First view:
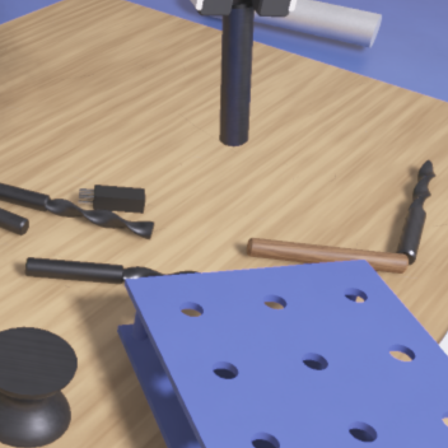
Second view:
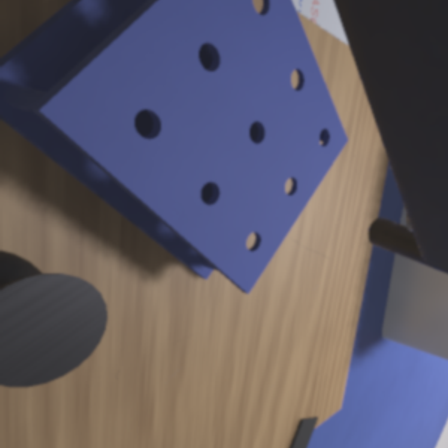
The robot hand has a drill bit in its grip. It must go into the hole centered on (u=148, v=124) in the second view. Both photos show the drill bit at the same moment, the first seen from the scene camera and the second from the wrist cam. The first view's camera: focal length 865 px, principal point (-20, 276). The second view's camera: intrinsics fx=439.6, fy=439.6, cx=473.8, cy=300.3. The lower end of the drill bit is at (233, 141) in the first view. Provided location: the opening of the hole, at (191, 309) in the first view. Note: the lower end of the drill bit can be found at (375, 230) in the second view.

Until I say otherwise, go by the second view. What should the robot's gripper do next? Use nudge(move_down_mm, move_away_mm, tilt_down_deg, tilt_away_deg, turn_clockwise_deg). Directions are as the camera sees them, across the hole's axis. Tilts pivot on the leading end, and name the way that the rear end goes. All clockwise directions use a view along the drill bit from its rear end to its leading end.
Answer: nudge(-9.6, -6.9, -4, 9, 0)
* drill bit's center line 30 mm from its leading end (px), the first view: (238, 16)
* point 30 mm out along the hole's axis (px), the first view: (210, 223)
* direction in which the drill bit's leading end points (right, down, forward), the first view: [0.13, 0.83, 0.54]
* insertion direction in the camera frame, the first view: [-0.02, 0.79, 0.61]
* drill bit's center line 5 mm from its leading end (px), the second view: (392, 236)
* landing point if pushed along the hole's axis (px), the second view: (166, 169)
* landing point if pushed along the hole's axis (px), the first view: (189, 335)
